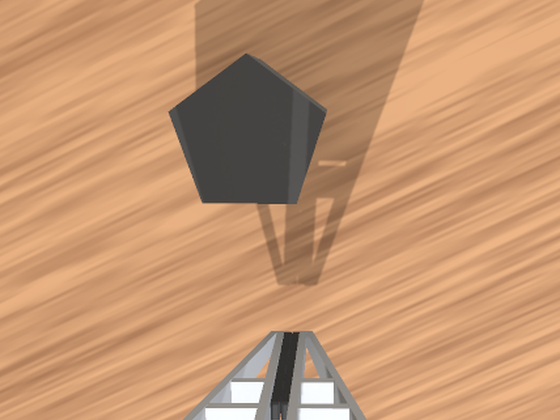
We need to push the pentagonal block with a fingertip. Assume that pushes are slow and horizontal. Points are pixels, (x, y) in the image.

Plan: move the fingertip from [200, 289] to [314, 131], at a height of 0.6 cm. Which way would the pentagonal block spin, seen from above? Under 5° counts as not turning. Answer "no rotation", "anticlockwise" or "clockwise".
anticlockwise
